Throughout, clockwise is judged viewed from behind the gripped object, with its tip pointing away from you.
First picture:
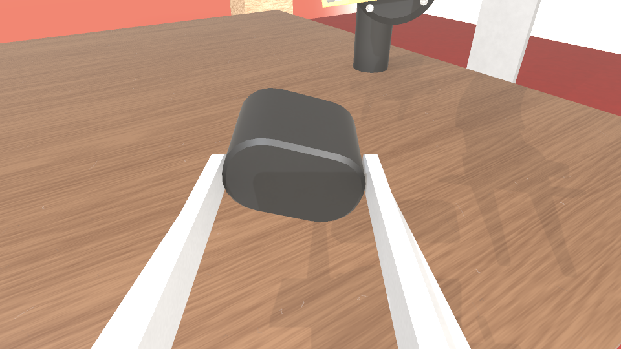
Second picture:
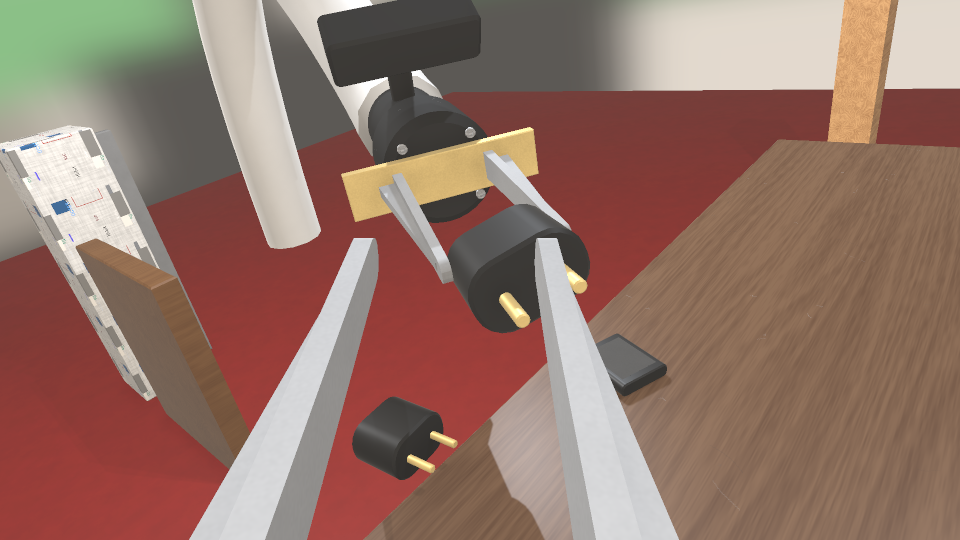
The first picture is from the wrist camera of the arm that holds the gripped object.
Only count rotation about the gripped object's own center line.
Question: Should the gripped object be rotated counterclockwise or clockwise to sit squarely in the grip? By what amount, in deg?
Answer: 15 degrees counterclockwise
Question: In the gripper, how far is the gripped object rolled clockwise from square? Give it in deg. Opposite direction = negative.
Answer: 15
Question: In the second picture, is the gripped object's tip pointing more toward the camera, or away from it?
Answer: Toward
